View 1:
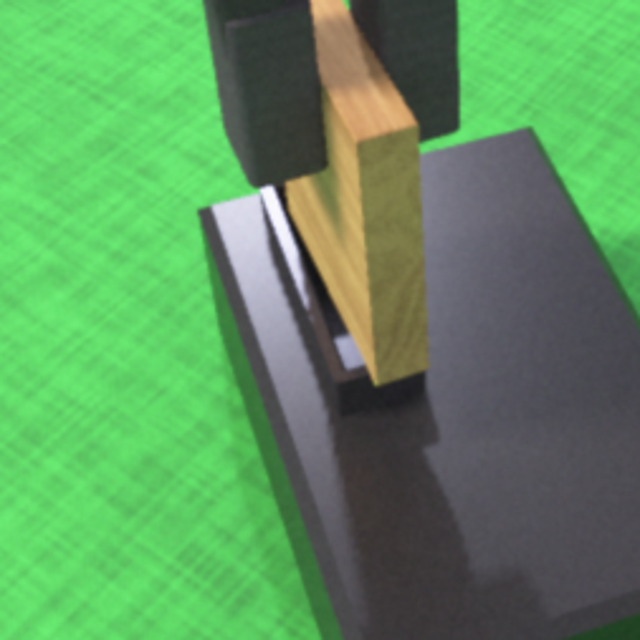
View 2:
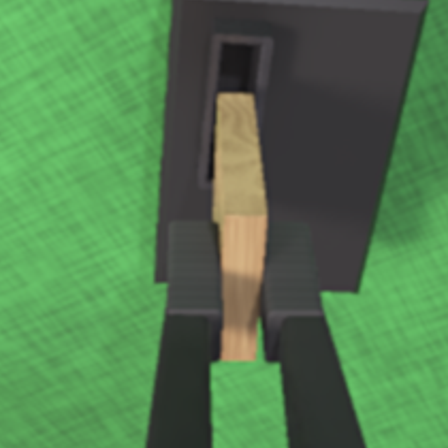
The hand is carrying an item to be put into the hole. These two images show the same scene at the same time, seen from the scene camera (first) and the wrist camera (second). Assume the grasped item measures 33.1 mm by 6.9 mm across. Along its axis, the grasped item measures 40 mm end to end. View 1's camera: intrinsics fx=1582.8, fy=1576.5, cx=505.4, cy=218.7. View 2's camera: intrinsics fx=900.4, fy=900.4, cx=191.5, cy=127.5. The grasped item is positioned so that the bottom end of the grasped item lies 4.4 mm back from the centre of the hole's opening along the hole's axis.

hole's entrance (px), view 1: (337, 263)
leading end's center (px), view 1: (356, 286)
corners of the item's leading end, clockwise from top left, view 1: (289, 210), (338, 196), (429, 369), (376, 387)
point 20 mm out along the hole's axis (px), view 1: (327, 157)
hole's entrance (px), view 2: (233, 117)
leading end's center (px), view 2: (231, 162)
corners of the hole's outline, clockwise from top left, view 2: (222, 43), (262, 46), (244, 183), (207, 181)
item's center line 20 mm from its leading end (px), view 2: (236, 220)
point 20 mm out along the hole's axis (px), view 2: (237, 174)
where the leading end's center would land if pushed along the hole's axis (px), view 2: (231, 150)
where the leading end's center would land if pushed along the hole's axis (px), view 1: (358, 308)
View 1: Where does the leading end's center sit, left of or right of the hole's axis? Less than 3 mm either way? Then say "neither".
neither
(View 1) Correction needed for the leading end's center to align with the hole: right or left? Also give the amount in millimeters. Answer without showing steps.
2.2 mm left
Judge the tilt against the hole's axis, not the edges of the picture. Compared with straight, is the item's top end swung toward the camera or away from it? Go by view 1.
The top end is swung away from the camera.
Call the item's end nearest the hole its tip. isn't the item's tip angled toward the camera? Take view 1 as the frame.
yes
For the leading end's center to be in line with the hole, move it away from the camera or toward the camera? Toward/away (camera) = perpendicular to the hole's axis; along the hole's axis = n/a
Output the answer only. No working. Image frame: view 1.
away
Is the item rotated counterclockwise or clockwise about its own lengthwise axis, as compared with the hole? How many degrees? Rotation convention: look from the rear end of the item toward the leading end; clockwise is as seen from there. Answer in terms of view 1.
3° counterclockwise
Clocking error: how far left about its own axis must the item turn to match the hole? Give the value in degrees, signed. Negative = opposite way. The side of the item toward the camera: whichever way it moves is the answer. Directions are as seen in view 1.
3
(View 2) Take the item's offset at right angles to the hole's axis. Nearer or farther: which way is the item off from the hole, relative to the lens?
Farther
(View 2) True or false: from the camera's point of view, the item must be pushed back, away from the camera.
False
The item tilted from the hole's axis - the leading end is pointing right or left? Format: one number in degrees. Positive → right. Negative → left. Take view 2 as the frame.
0
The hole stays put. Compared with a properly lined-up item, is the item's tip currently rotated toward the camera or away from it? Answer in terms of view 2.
The tip is rotated 2° away from the camera.
